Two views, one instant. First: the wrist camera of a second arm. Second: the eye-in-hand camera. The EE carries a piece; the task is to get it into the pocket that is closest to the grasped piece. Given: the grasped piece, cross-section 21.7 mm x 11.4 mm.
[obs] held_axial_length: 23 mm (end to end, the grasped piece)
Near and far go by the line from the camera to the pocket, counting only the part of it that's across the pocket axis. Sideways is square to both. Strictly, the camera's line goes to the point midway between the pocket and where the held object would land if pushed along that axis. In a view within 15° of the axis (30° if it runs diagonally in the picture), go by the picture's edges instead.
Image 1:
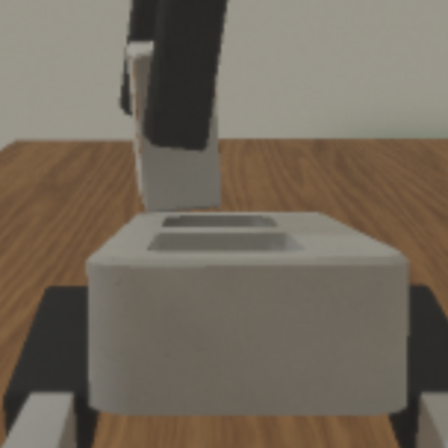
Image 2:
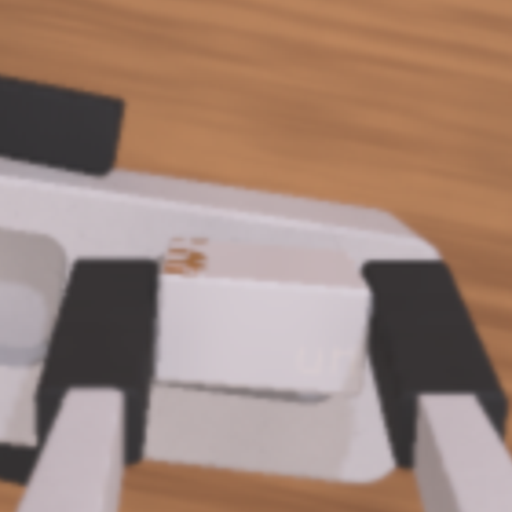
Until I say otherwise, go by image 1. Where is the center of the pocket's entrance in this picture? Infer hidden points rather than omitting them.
(219, 220)
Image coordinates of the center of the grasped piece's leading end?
(177, 195)
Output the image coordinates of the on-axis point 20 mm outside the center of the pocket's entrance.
(218, 90)
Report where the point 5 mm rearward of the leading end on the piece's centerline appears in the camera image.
(175, 163)
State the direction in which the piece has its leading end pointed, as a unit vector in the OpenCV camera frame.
[0.06, 0.96, 0.27]
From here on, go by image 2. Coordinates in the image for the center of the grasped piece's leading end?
(255, 289)
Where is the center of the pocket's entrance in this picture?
(243, 330)
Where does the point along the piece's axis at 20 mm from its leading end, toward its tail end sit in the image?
(260, 330)
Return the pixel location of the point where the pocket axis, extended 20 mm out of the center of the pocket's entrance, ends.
(276, 389)
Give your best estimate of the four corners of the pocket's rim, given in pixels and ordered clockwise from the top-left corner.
(146, 248), (363, 279), (334, 407), (122, 381)
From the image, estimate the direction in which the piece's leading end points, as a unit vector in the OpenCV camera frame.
[0.05, -0.18, 0.98]
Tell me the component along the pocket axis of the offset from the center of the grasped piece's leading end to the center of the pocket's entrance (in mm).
4.0 mm
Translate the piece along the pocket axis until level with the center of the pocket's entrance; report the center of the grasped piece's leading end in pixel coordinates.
(248, 280)
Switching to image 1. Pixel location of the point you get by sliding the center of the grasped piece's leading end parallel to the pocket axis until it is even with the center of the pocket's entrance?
(177, 221)
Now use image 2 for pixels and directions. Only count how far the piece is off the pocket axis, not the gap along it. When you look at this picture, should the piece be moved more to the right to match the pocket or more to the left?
left
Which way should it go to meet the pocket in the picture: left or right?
Left
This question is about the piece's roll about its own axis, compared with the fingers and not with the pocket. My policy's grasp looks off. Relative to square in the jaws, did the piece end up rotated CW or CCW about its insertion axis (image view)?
CW
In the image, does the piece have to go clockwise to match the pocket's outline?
Yes.
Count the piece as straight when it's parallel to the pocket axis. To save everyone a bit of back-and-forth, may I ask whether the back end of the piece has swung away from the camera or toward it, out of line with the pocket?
Toward
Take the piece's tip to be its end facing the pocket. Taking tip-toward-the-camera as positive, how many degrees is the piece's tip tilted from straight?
-9 degrees
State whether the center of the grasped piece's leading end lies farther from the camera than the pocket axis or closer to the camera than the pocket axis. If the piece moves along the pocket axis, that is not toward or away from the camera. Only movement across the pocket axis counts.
closer
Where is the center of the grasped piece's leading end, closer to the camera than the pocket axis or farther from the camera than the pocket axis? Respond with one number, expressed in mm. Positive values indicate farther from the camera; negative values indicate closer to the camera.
-5.2
